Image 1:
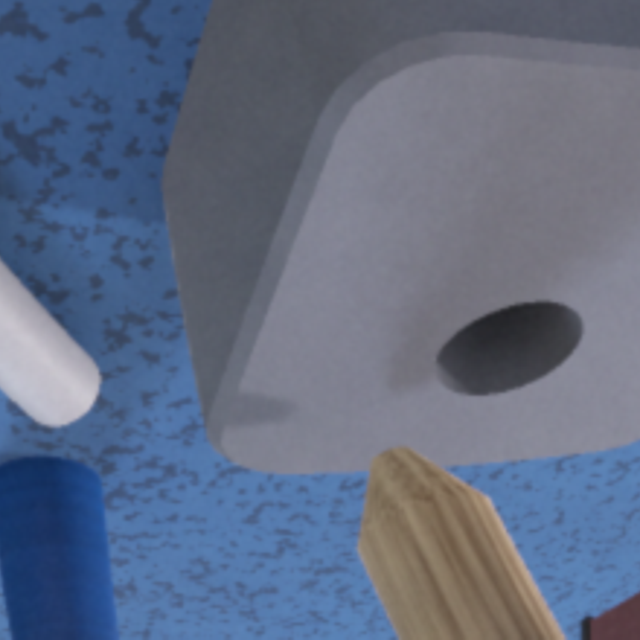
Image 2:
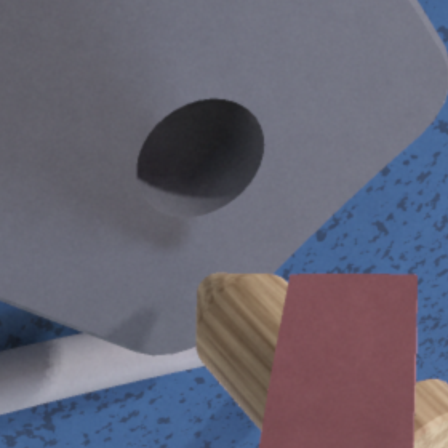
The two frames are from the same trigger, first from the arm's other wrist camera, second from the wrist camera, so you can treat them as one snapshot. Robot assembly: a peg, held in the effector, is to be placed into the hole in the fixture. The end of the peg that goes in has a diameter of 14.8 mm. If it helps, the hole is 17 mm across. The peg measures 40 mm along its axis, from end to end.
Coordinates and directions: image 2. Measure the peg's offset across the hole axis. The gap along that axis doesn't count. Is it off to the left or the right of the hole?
left
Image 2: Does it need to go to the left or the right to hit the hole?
right
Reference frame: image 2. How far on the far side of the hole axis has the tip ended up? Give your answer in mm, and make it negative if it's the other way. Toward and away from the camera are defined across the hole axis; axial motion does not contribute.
14.7
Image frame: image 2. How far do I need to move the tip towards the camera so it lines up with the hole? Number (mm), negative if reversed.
14.7
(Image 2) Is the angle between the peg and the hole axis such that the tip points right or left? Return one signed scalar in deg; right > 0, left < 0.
-10
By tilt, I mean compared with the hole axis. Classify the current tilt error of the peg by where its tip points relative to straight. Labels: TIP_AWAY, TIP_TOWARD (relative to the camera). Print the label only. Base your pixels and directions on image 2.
TIP_TOWARD
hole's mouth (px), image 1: [510, 350]
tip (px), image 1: [390, 456]
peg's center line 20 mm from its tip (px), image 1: [470, 618]
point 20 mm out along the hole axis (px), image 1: [580, 501]
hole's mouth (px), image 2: [202, 160]
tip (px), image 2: [211, 287]
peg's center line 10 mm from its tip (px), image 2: [250, 328]
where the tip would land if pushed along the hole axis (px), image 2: [197, 263]
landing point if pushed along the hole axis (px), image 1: [376, 413]
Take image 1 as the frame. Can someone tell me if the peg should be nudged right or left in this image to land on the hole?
It should be nudged right.
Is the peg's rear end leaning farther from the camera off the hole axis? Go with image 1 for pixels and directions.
yes
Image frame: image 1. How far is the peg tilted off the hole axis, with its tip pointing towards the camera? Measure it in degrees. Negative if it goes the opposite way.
9
